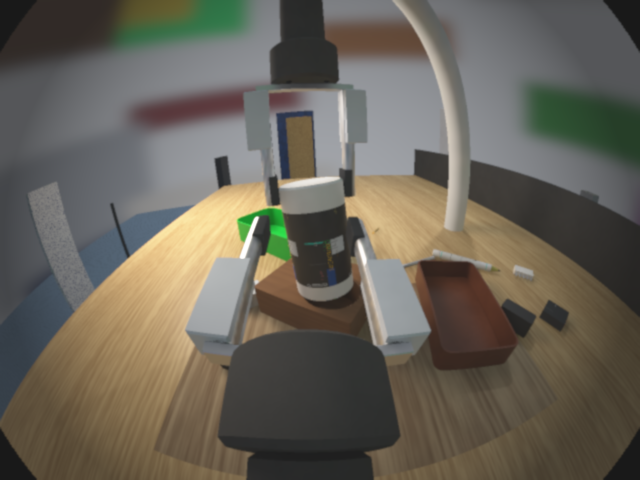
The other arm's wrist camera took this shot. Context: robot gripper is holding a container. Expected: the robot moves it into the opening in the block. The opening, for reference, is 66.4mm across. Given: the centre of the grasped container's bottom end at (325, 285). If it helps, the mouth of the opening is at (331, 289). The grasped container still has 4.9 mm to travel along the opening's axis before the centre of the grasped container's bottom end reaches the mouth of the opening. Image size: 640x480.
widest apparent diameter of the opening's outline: 56 px
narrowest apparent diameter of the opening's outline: 34 px
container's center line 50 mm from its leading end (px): (319, 246)
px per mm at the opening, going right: 0.9
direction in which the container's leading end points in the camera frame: [0.14, 0.93, 0.35]
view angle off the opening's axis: 52 degrees
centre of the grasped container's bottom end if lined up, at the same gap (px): (331, 286)
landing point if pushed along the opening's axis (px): (325, 288)
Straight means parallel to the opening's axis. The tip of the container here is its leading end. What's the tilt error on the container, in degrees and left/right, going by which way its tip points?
5° right
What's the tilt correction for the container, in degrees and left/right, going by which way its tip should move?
5° left
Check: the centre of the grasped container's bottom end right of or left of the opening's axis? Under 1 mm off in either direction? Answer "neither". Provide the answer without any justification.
left
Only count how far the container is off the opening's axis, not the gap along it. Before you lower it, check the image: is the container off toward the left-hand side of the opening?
Yes
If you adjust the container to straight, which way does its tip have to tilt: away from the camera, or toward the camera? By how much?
Away from the camera, 4 degrees
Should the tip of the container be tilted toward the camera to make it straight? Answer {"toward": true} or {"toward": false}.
{"toward": false}
